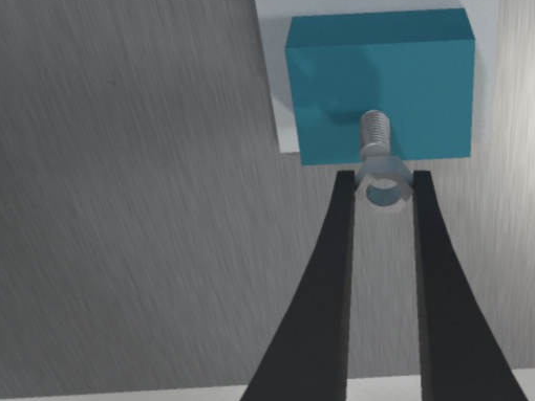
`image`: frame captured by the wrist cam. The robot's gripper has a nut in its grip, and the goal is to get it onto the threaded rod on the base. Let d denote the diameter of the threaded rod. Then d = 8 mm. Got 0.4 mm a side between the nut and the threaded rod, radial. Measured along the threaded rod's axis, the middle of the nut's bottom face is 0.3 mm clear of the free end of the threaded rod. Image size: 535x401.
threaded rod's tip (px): (375, 156)
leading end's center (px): (383, 175)
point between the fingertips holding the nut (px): (383, 182)
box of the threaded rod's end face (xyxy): [359, 143, 390, 168]
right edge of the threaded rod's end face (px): (390, 155)
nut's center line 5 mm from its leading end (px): (383, 188)
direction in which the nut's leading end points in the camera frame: [0.00, -0.54, 0.84]
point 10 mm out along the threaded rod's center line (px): (375, 181)
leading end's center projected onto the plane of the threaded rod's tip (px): (383, 174)
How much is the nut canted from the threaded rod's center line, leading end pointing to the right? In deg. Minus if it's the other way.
1
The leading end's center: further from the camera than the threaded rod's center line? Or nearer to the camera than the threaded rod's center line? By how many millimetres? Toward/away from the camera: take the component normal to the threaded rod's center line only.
6.0 mm further
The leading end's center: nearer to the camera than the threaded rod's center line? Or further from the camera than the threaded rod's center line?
further
